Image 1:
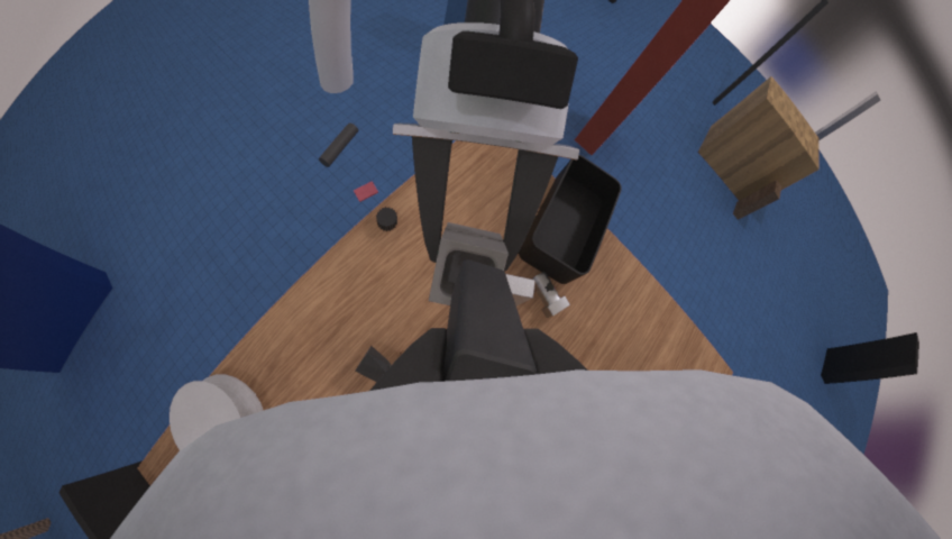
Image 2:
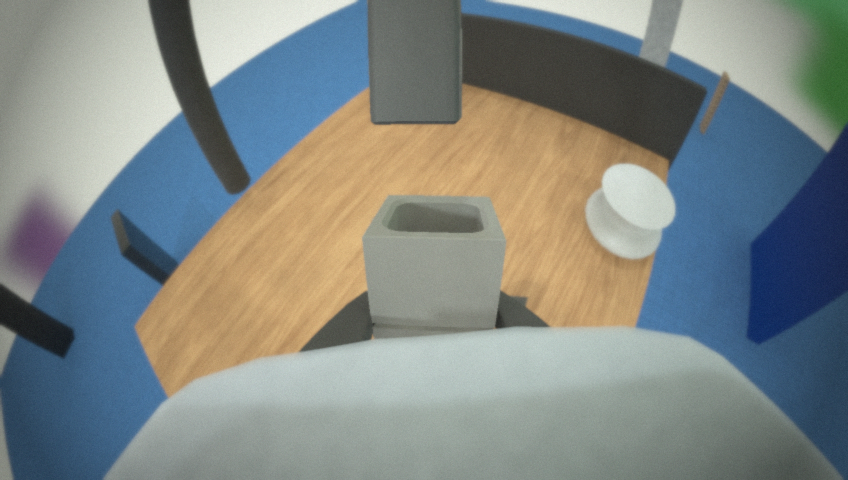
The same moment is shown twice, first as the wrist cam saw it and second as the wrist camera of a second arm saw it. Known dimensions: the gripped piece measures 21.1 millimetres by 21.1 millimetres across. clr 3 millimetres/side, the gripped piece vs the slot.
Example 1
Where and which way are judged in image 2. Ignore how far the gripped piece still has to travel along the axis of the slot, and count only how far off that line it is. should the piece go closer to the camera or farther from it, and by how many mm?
farther from the camera, 6.1 mm

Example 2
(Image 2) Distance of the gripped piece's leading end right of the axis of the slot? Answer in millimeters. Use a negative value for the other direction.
-4.5

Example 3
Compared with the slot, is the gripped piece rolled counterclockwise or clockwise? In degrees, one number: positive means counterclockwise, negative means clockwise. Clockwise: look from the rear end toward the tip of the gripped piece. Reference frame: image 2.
-5

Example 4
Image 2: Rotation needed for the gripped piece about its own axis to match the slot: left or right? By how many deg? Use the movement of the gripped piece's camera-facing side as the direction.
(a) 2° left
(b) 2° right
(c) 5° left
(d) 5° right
d

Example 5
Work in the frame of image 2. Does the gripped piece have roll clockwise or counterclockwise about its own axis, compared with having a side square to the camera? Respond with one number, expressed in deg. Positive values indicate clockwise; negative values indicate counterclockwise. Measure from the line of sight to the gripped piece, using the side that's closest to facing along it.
10

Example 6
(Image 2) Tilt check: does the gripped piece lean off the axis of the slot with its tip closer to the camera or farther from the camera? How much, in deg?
farther, 1°

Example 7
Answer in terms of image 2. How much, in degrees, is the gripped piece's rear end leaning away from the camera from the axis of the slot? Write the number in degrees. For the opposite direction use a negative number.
-1

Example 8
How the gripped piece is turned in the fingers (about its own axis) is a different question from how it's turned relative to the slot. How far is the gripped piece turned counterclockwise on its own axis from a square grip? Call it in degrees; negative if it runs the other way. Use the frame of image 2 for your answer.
-17
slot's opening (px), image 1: [467, 277]
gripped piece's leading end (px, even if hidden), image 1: [478, 285]
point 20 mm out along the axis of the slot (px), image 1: [466, 290]
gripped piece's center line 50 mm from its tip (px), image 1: [481, 333]
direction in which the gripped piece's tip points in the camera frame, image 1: [0.00, -0.28, 0.96]
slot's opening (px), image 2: [436, 212]
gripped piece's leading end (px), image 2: [419, 121]
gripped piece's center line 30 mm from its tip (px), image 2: [417, 9]
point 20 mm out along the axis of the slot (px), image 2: [436, 145]
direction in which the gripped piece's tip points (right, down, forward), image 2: [0.02, 0.90, 0.43]
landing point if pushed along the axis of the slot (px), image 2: [420, 219]
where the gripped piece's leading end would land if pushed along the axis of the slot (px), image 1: [477, 268]

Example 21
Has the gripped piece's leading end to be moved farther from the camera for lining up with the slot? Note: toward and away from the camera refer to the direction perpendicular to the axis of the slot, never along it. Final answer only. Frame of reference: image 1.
yes
